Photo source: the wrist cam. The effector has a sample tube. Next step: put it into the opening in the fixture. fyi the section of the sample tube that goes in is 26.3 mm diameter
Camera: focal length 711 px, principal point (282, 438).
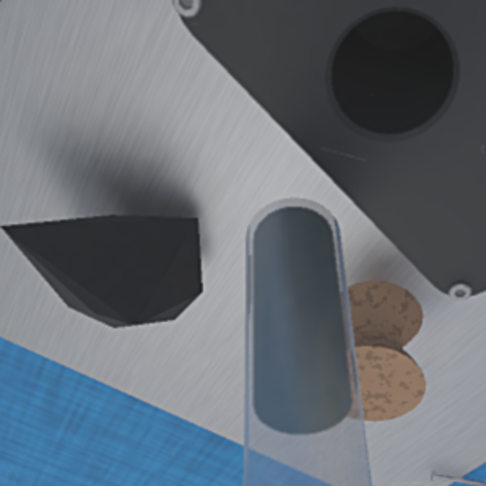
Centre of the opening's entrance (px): (391, 79)
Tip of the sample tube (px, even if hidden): (293, 237)
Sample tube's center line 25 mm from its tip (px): (296, 297)
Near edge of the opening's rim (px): (404, 13)
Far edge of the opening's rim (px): (380, 136)
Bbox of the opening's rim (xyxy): [330, 13, 453, 137]
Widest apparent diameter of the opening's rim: 127 px
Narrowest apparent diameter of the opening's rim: 119 px
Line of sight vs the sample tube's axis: 36°
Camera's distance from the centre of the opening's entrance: 19.4 cm
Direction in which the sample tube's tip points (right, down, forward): [-0.03, -0.79, 0.62]
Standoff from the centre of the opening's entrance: 12 mm
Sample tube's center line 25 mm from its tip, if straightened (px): (281, 297)
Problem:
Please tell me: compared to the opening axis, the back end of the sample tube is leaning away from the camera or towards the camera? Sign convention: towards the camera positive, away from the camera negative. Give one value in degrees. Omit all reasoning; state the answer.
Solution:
1
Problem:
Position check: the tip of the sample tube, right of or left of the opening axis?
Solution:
Left
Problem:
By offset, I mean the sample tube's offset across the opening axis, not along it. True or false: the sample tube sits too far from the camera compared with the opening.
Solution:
True
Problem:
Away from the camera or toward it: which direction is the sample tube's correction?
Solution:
Toward the camera.
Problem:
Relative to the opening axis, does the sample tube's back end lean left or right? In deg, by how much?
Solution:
9° right
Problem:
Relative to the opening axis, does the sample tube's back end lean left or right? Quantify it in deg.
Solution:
9° right
